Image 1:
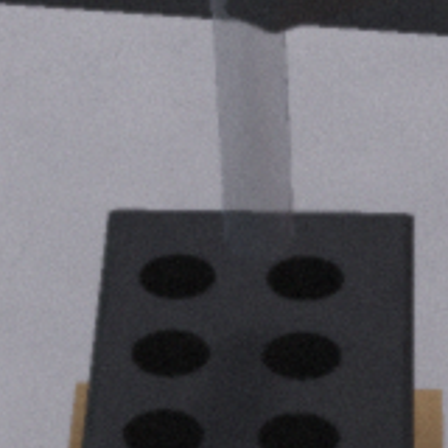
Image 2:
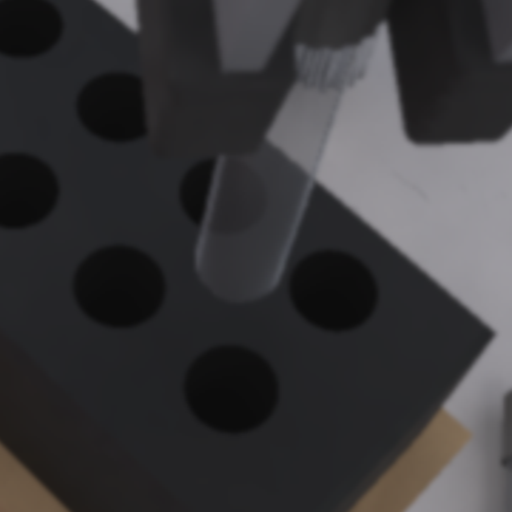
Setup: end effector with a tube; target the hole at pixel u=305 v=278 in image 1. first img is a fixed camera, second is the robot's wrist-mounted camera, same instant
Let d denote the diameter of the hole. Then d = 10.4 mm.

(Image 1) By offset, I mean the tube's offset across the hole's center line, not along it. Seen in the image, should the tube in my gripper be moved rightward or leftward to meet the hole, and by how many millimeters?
Rightward, 6.1 mm
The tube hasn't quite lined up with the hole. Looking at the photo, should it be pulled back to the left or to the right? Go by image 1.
It should be pulled back to the right.
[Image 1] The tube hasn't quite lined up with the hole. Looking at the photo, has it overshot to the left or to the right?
It has overshot to the left.
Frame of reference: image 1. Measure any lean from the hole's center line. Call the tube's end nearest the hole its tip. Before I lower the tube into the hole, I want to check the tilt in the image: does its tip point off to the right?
Yes
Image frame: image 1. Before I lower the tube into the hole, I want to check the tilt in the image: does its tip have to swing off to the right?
No
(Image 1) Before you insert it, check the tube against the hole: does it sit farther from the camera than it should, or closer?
Closer
